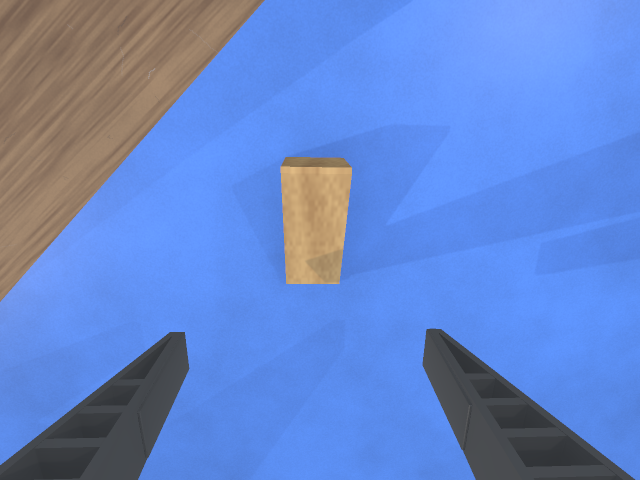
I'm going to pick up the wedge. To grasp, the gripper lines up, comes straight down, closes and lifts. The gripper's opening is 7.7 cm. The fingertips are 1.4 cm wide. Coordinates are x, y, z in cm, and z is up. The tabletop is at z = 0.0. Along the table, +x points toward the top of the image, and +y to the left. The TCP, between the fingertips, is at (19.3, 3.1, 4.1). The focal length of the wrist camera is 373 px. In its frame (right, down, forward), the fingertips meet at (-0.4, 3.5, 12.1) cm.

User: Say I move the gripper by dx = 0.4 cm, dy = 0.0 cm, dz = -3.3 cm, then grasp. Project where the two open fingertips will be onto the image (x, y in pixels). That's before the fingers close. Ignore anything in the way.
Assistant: (211, 294) and (401, 292)

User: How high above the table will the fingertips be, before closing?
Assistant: 0.8 cm

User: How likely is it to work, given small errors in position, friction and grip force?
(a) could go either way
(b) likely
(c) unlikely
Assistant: c

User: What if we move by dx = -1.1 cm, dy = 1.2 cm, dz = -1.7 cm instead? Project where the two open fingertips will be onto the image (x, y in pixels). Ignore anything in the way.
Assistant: (172, 348) and (378, 345)

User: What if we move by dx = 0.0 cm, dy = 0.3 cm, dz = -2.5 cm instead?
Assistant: (197, 311) and (396, 309)

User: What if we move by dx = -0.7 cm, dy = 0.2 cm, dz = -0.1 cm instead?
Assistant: (184, 367) and (416, 363)
